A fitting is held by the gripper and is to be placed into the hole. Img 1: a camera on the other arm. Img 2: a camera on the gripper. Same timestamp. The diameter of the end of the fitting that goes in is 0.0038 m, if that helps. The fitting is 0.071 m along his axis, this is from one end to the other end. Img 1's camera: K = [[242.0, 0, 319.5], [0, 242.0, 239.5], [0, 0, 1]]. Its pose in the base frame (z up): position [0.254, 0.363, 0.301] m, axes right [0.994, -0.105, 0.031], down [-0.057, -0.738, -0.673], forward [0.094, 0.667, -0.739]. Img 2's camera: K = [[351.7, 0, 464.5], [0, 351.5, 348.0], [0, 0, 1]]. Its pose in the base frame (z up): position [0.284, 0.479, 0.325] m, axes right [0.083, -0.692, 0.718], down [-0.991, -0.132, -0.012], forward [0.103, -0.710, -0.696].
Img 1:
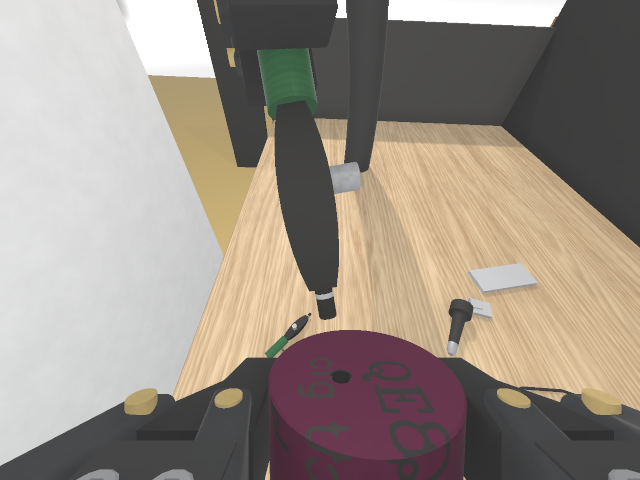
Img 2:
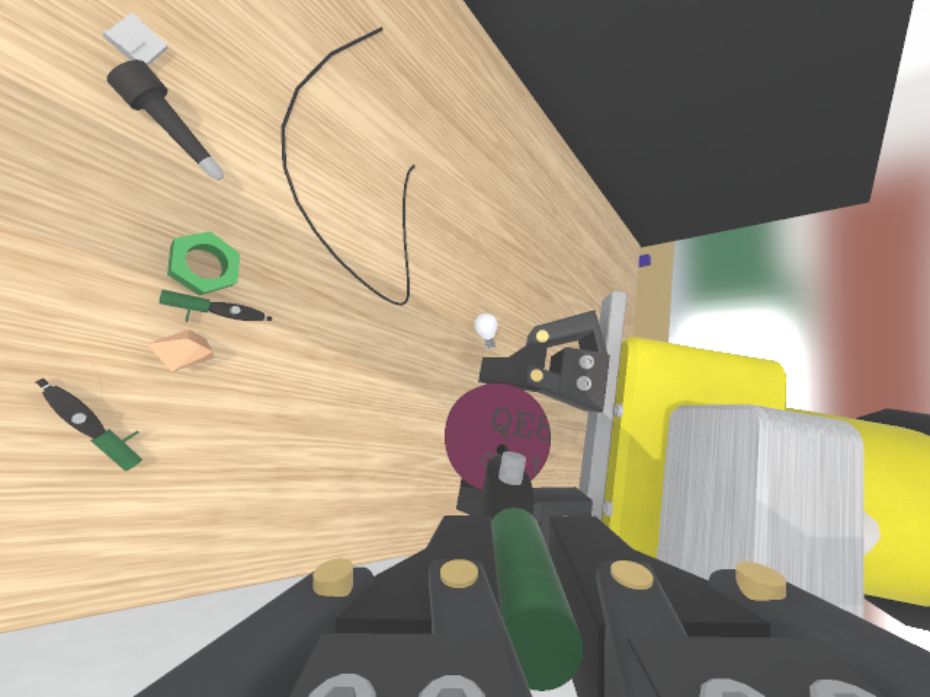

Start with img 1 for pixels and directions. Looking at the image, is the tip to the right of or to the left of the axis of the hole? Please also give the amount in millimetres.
3 mm left

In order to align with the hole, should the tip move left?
No

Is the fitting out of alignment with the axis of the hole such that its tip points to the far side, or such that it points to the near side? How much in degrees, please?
2° to the near side

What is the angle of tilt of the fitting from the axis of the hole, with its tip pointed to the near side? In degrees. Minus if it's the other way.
+2

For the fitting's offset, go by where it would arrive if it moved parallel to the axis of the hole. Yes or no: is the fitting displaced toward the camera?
No

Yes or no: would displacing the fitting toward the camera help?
Yes

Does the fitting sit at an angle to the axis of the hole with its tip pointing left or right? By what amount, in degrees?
10° right

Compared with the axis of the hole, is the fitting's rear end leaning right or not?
No
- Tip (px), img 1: (328, 316)
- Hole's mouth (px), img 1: (341, 376)
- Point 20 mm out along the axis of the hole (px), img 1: (341, 279)
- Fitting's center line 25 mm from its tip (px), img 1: (308, 200)
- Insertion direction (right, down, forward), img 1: [0.00, 1.00, 0.07]
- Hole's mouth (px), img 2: (502, 450)
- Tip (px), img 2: (497, 461)
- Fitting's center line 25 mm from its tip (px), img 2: (505, 493)
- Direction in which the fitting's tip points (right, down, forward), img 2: [0.02, -0.01, 1.00]
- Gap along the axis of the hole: 11 mm
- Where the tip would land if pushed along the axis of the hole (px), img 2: (492, 456)
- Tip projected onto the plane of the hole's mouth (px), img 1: (327, 367)
